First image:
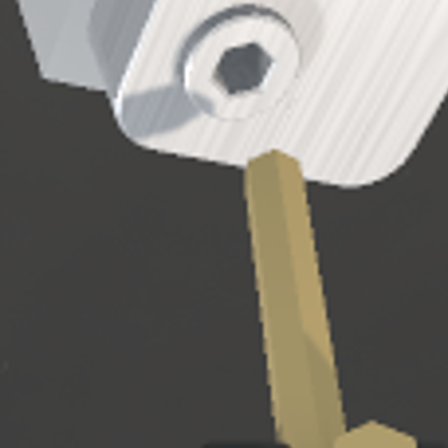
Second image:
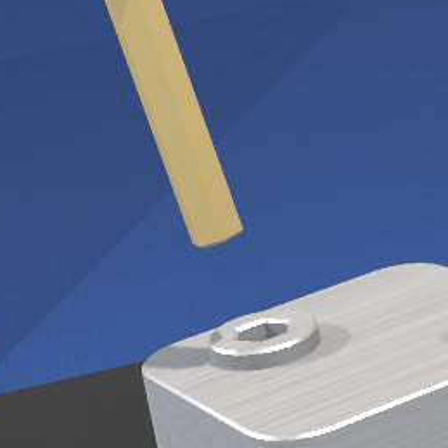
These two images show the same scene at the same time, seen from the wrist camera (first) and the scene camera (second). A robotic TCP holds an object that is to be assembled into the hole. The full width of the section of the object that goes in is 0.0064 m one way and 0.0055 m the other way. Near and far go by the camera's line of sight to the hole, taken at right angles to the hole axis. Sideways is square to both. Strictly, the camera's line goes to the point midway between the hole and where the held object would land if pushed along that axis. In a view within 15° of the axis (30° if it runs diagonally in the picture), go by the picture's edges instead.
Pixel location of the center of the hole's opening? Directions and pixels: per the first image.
(243, 70)
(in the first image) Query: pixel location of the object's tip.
(271, 170)
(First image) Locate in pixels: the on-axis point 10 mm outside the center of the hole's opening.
(269, 122)
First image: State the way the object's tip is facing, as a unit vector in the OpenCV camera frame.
[0.00, -0.74, 0.67]
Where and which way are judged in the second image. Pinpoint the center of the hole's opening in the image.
(262, 329)
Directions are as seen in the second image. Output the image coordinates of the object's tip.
(218, 239)
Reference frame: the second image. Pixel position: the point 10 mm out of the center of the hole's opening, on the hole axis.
(247, 251)
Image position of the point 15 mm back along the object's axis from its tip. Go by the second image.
(175, 118)
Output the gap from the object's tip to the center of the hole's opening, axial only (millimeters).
13.0
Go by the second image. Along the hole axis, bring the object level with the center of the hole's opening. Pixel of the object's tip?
(238, 342)
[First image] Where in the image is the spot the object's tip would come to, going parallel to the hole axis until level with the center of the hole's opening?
(238, 101)
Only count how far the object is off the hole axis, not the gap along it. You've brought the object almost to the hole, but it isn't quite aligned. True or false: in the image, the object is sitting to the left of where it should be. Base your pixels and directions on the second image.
True
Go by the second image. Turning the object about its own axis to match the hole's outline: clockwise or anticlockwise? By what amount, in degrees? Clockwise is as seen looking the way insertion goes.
20° clockwise
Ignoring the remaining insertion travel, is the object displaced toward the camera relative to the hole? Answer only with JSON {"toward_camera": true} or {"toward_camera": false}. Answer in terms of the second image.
{"toward_camera": true}
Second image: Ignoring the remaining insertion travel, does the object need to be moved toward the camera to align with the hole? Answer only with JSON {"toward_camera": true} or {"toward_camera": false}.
{"toward_camera": false}
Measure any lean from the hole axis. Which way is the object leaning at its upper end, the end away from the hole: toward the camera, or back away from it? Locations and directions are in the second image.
Back away from it
